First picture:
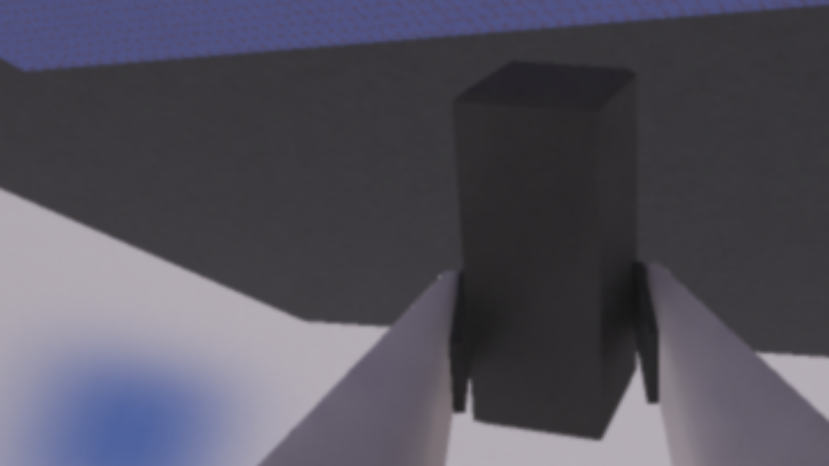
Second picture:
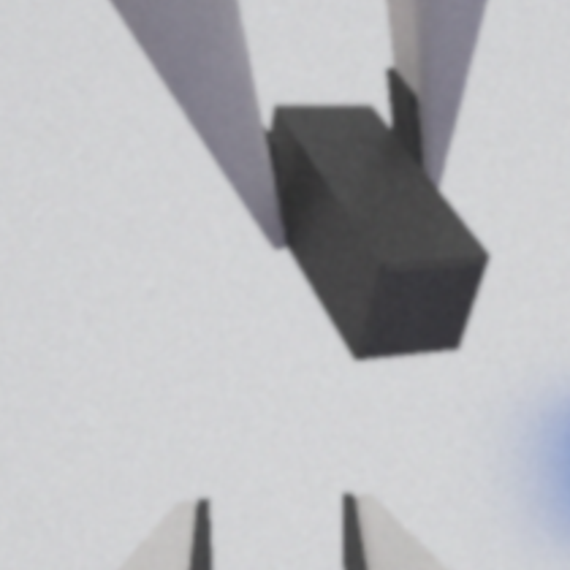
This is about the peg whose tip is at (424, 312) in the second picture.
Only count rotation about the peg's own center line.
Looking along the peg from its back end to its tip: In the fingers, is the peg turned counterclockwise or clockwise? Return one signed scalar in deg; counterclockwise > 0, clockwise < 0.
20
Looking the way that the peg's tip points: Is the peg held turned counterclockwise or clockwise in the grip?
counterclockwise
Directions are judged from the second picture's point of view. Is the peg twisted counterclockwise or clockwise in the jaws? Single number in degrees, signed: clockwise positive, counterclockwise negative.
20
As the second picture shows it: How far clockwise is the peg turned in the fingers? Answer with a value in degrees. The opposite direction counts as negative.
20
